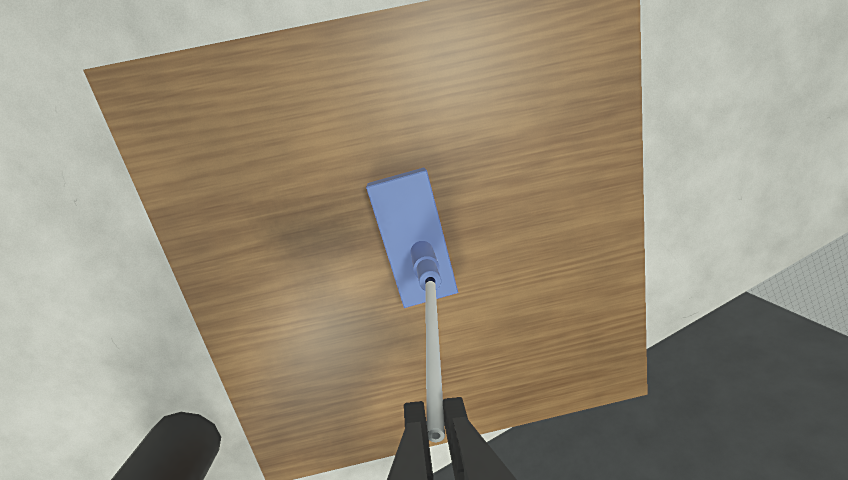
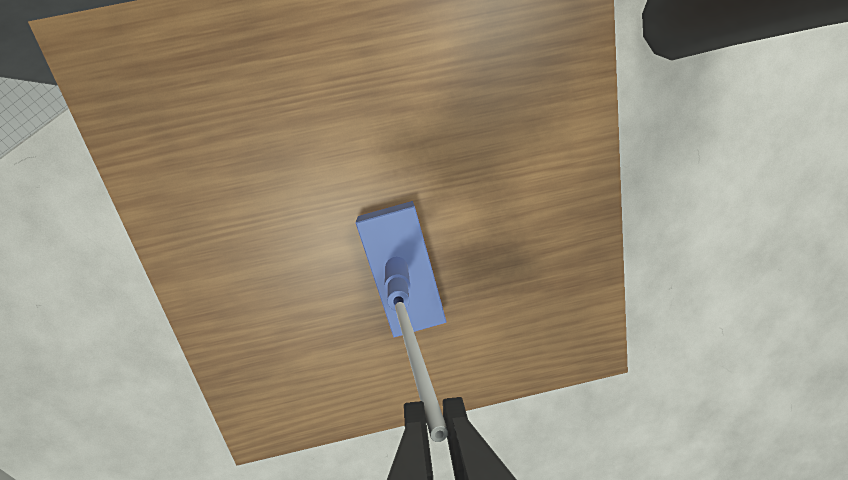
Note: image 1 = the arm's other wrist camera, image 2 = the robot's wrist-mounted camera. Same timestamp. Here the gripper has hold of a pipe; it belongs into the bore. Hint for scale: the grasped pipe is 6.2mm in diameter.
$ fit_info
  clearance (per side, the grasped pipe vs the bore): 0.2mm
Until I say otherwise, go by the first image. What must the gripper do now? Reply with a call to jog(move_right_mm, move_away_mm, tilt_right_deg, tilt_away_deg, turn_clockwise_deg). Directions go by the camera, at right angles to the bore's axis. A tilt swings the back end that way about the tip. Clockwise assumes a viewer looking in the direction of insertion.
jog(0.6, 0.6, 6, -2, 0)
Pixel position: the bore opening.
[430, 281]
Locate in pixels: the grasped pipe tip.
[430, 285]
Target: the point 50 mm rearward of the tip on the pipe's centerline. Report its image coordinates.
[432, 332]
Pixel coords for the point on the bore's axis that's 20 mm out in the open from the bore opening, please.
[434, 295]
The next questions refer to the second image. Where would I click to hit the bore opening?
[398, 301]
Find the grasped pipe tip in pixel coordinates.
[399, 306]
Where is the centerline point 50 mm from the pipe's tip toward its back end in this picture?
[412, 346]
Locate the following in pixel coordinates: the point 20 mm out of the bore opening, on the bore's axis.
[399, 316]
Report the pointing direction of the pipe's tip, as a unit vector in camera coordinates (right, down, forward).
[-0.19, -0.21, 0.96]
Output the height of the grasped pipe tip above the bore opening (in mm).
6.9 mm
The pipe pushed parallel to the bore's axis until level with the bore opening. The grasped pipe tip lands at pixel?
[399, 301]
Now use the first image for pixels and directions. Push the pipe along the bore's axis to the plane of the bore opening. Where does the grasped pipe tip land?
[429, 281]
